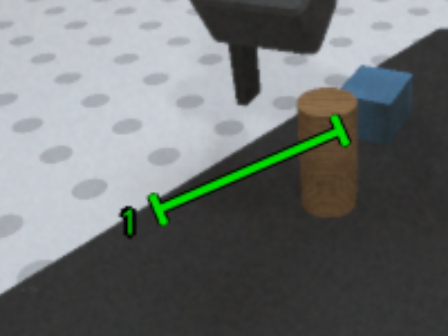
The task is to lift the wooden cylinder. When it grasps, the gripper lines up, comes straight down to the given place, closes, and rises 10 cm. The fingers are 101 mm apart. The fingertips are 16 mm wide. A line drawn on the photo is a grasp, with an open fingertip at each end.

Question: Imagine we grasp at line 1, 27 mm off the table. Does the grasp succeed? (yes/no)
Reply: no
